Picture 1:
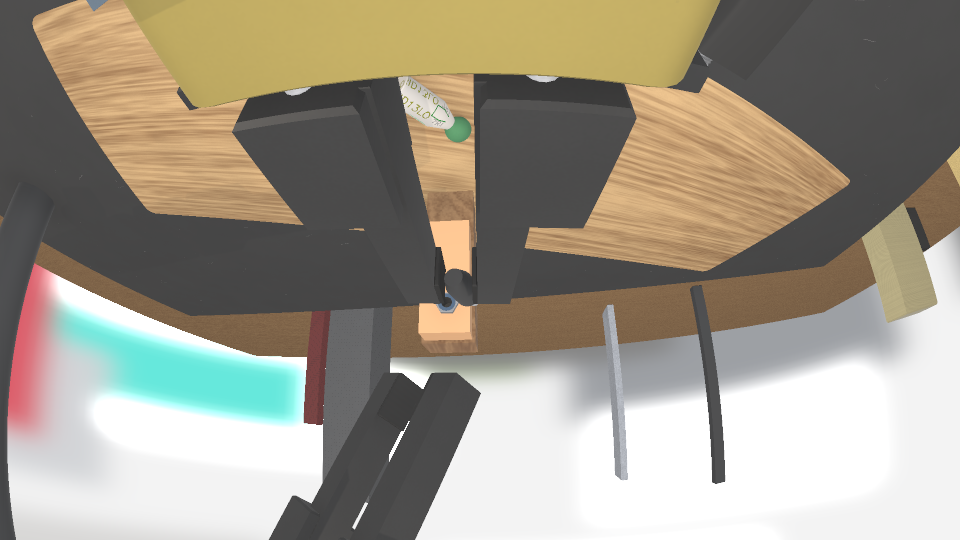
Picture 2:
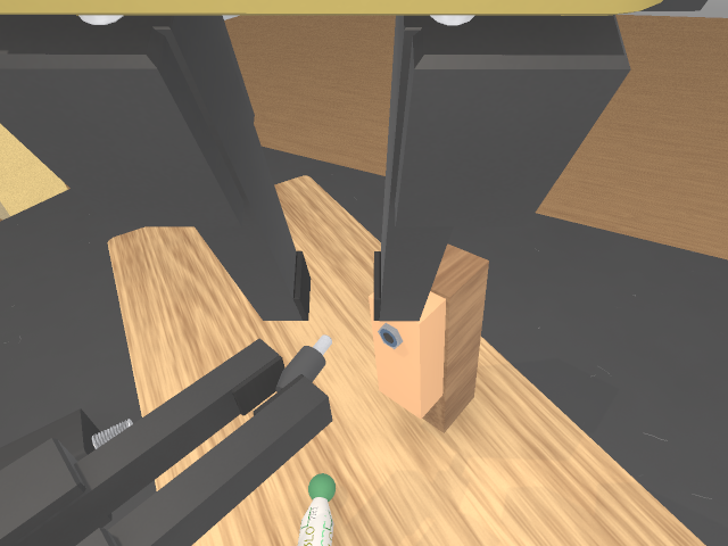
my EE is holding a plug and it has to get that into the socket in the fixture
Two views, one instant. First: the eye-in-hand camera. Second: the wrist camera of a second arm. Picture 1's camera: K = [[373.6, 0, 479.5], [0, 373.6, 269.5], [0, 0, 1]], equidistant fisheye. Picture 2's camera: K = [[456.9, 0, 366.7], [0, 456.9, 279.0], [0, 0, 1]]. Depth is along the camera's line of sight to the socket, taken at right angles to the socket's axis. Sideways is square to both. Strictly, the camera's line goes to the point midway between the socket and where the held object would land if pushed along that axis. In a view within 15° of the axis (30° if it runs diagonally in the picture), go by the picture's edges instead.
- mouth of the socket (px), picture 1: [446, 302]
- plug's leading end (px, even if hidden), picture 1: [475, 300]
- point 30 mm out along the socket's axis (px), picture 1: [438, 282]
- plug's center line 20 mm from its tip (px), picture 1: [462, 287]
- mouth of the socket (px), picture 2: [388, 337]
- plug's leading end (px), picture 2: [327, 338]
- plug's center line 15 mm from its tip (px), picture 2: [308, 363]
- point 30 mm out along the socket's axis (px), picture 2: [341, 381]
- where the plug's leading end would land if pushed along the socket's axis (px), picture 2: [360, 311]
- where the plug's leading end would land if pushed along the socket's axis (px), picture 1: [477, 312]

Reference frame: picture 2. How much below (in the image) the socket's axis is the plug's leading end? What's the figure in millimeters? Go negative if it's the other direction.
-17.1

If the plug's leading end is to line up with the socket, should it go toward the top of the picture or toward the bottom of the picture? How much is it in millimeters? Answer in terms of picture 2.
17.1 mm down

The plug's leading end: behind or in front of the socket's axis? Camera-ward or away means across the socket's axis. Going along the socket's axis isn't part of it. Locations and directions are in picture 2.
behind

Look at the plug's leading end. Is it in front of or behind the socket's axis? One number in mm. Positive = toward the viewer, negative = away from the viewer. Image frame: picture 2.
-4.0

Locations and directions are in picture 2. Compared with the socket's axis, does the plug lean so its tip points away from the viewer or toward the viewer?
away

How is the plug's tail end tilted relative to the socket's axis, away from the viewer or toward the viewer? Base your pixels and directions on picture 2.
toward

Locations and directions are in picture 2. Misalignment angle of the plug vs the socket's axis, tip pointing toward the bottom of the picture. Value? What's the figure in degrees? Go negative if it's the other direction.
-10.8

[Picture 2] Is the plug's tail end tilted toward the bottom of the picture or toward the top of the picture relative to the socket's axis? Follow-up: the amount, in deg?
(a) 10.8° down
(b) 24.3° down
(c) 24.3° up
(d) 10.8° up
a
